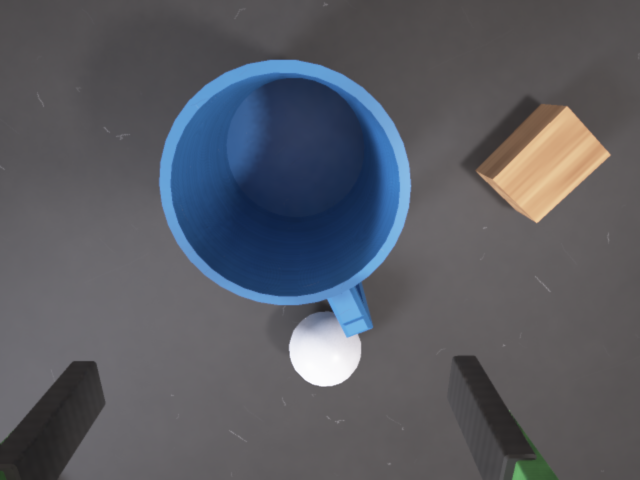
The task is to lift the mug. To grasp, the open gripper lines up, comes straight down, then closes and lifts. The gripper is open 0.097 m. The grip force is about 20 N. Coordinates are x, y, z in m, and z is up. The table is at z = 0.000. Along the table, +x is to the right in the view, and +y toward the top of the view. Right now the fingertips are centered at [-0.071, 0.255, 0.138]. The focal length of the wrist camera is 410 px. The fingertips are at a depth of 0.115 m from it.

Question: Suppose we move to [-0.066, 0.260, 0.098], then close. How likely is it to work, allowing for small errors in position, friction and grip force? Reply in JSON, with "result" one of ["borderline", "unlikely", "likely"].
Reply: {"result": "unlikely"}

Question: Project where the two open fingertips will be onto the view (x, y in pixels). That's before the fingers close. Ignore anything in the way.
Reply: [165, 297] and [429, 294]

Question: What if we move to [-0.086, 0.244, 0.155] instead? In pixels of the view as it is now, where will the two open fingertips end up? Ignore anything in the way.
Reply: [15, 467] and [405, 460]

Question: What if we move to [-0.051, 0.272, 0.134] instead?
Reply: [169, 322] and [522, 318]

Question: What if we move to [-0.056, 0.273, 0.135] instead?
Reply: [150, 321] and [507, 316]

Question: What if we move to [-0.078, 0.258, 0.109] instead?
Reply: [119, 319] and [403, 316]
